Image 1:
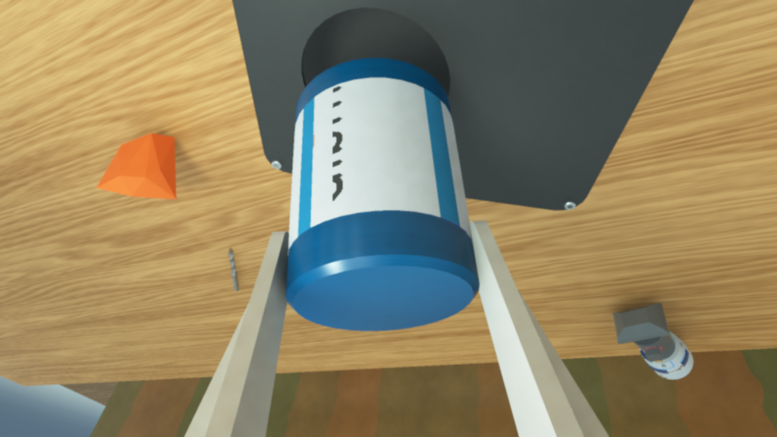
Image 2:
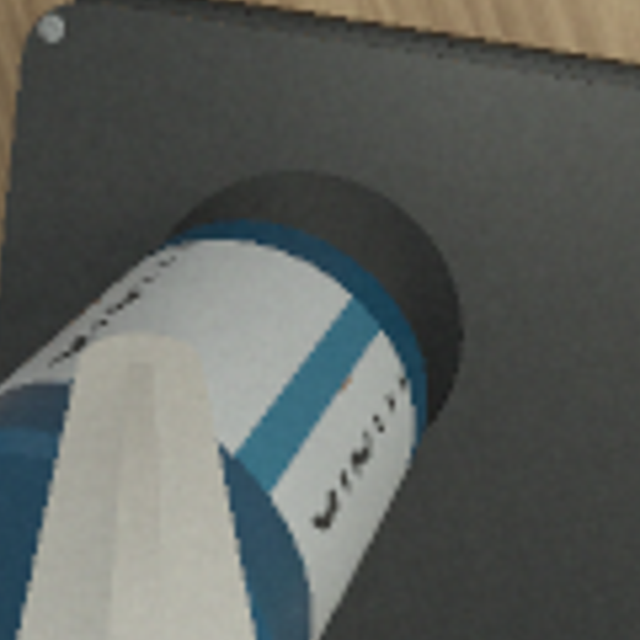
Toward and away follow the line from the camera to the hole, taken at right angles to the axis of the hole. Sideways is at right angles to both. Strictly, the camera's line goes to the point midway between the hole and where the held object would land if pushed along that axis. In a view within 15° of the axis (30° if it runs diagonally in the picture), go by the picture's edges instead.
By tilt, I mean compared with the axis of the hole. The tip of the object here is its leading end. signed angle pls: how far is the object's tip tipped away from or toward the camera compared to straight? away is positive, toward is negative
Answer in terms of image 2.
-15°
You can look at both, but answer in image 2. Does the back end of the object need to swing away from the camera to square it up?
No
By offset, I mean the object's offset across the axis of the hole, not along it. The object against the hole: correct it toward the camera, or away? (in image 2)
toward the camera
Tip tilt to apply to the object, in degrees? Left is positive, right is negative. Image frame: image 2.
+5°
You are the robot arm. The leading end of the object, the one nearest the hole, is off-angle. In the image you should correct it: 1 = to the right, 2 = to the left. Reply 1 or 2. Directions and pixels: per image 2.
2
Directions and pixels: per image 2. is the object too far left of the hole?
yes
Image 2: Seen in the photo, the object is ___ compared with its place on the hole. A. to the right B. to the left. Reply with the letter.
B
